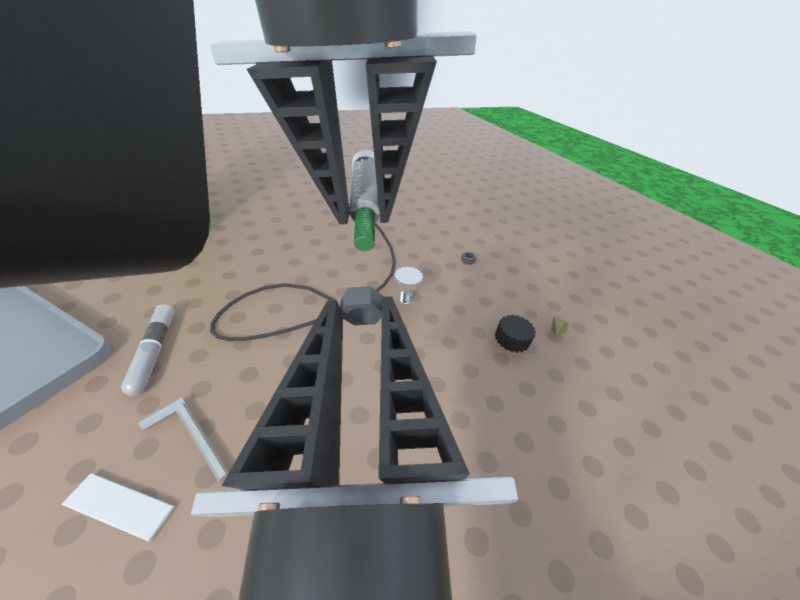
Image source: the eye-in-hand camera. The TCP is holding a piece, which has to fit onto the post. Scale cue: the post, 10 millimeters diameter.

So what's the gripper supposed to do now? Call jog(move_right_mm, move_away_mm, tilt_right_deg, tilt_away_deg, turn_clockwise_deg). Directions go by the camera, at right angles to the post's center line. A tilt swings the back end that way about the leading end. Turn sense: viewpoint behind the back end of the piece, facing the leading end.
jog(0.0, 0.0, 0, 0, 0)
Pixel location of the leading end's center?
(362, 297)
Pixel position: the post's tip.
(364, 244)
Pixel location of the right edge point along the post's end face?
(374, 245)
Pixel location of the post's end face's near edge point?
(364, 237)
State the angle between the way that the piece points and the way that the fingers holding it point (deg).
0°
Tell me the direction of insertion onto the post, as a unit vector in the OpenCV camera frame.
[-0.04, -0.83, 0.56]
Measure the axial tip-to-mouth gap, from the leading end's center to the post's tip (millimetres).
29.9 mm
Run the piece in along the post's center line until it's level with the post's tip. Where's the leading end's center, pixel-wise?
(364, 244)
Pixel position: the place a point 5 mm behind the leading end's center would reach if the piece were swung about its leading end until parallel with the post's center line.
(362, 307)
